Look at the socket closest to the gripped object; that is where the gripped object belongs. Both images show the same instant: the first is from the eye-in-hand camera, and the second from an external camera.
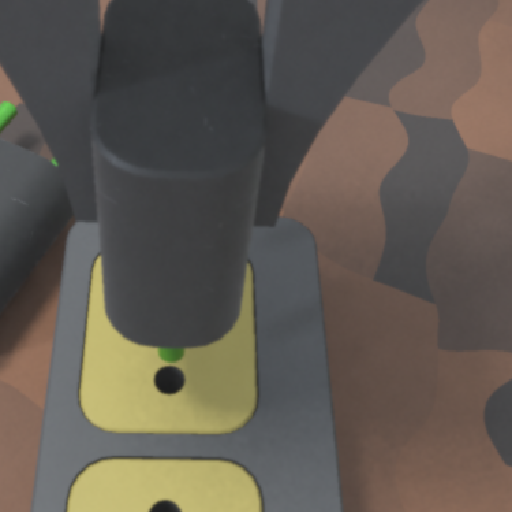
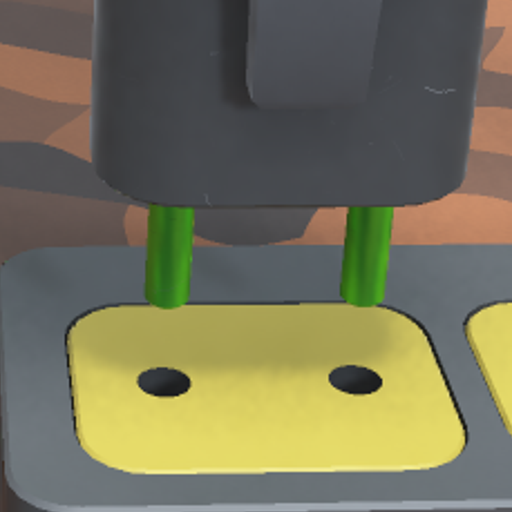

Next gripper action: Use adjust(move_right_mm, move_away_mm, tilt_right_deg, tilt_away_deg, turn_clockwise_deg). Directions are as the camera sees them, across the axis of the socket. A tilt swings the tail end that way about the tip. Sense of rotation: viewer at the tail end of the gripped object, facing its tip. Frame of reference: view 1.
adjust(-0.1, -0.2, 0, 0, 0)
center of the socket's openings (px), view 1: [171, 329]
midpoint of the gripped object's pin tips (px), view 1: [172, 300]
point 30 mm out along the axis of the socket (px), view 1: [174, 228]
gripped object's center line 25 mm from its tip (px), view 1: [176, 210]
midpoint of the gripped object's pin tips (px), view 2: [264, 299]
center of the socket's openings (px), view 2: [260, 381]
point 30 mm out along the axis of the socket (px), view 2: [282, 107]
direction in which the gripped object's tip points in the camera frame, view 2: [-0.04, 0.90, 0.42]
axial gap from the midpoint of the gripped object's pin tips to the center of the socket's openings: 9.3 mm
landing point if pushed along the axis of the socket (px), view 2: [257, 380]
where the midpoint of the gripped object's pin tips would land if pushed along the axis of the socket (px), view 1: [172, 328]
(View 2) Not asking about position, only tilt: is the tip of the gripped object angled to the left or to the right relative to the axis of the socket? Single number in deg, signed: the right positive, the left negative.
0
